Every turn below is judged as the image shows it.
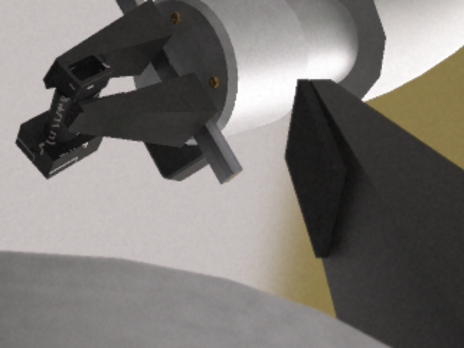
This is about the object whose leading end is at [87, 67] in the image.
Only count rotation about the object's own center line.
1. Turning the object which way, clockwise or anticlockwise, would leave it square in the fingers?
Clockwise
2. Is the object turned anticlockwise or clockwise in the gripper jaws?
Anticlockwise
